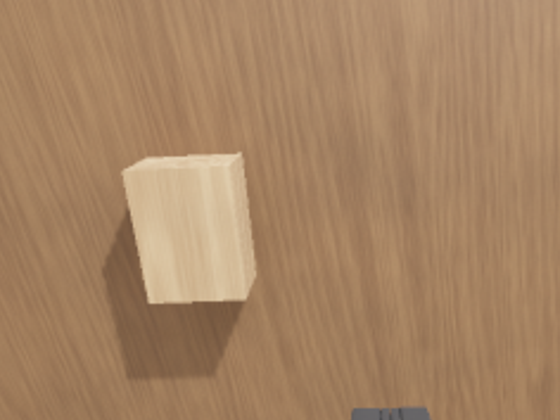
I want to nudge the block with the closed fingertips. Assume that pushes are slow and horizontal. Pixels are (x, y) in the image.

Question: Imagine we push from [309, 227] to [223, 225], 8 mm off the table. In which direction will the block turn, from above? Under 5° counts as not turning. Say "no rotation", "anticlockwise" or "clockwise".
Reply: no rotation
